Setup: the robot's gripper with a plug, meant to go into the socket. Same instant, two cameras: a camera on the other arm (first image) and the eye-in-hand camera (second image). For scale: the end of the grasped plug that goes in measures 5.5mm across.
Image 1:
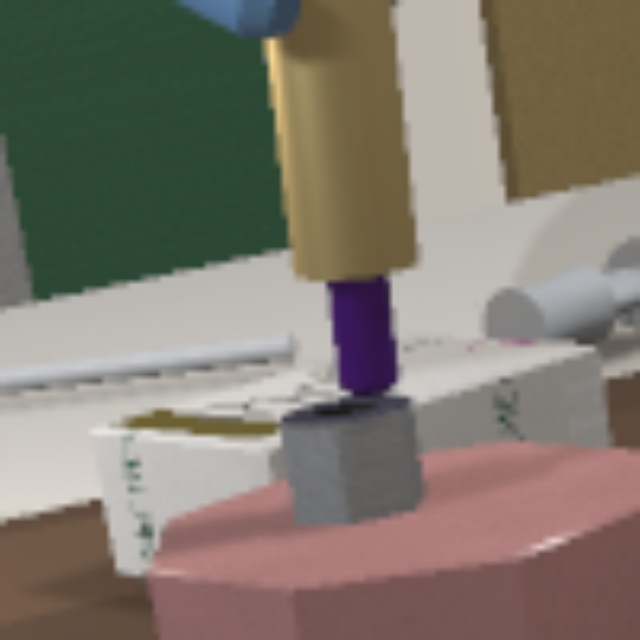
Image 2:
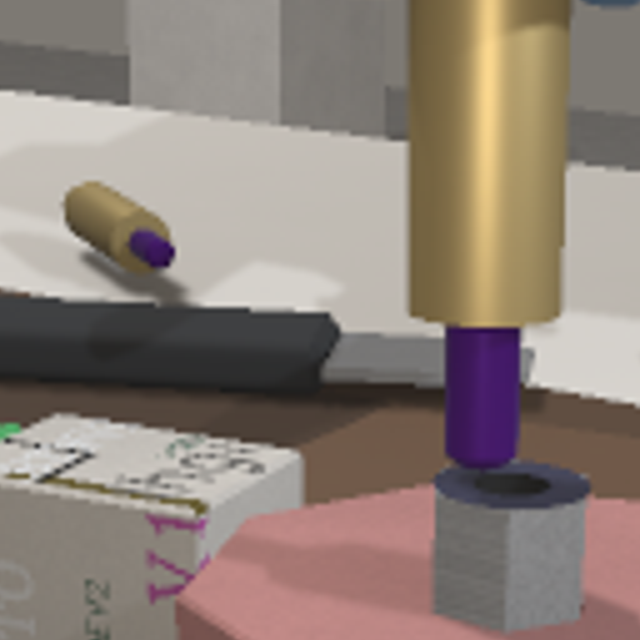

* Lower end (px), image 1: (370, 391)
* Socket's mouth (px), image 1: (345, 410)
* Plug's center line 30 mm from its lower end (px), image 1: (331, 46)
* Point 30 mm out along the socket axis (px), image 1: (291, 66)
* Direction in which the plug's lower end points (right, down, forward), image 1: [0.09, 0.92, 0.37]
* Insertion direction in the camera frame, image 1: [0.14, 0.93, 0.35]
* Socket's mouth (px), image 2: (512, 484)
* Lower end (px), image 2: (481, 463)
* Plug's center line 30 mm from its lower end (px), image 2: (489, 30)
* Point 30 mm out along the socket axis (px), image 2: (527, 54)
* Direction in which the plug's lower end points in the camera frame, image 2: [-0.03, 0.92, 0.40]
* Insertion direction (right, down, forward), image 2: [-0.04, 0.90, 0.44]
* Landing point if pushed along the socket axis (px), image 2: (480, 478)
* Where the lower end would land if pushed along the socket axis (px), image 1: (372, 403)

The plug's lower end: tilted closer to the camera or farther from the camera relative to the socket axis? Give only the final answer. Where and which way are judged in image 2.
Closer

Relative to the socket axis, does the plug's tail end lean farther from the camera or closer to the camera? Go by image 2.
Farther

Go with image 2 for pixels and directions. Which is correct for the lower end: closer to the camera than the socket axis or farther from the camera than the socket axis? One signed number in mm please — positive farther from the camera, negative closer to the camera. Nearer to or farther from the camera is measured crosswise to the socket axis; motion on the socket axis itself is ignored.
1.2

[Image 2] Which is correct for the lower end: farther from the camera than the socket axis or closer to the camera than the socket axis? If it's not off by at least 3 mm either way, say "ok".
ok

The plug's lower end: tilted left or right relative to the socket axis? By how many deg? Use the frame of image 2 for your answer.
Right, 1°

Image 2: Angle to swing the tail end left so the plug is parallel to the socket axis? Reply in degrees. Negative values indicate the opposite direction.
-1
